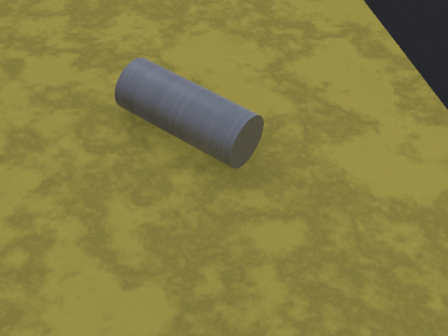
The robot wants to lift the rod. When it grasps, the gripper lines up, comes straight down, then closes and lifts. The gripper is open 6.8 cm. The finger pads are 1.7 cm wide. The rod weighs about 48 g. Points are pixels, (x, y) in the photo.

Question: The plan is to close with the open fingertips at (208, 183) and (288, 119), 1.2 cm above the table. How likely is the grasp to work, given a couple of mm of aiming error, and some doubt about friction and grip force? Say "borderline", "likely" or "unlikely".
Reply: likely
